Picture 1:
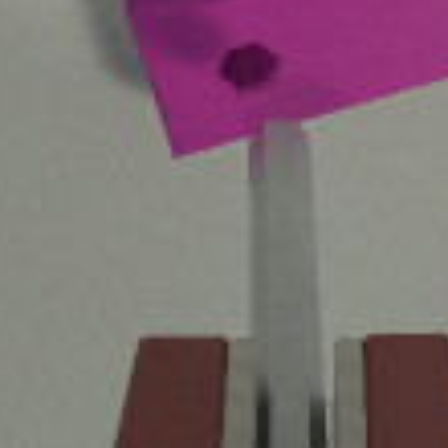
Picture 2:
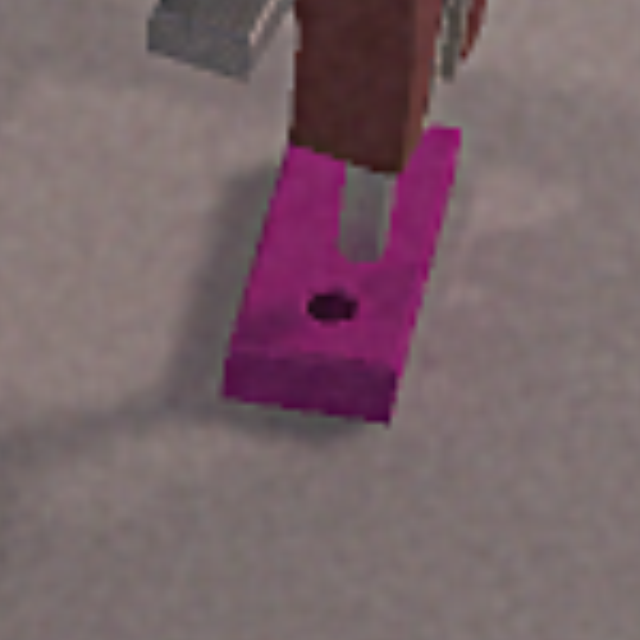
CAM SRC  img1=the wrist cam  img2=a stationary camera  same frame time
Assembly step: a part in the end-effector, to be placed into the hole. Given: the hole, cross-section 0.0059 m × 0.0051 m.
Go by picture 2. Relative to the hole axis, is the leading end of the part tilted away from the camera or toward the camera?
Away

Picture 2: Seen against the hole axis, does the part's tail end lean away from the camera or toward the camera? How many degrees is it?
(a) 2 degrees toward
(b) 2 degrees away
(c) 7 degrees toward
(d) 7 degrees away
c

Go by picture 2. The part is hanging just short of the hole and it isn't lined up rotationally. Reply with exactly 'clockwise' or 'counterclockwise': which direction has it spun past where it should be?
clockwise

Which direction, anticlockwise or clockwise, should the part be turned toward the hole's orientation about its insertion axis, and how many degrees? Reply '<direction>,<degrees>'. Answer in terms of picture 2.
anticlockwise,13

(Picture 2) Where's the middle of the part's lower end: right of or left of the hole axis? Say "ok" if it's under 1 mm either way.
Right

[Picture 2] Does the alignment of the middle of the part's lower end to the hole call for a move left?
Yes

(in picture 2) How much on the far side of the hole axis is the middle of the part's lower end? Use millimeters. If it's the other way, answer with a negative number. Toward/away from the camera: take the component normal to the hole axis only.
1.5

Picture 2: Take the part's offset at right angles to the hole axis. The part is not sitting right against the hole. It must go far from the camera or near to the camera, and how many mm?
Near to the camera, by 1.5 mm.
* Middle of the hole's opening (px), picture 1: (247,70)
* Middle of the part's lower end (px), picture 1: (279,136)
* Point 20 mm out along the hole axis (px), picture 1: (277,241)
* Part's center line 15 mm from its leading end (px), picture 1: (283,277)
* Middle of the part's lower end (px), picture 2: (361,249)
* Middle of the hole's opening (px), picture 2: (330,304)
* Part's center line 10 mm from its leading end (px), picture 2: (369,185)
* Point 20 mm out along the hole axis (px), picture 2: (352,163)
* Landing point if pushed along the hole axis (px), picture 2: (353,297)
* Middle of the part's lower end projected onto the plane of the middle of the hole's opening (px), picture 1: (269,82)

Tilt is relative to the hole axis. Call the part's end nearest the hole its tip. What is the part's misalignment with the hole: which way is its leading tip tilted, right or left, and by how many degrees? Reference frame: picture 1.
Right, 7 degrees

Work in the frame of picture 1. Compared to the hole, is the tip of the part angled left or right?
Right.

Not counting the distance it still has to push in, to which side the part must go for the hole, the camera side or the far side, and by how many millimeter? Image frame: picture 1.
To the camera side, 2.2 mm.
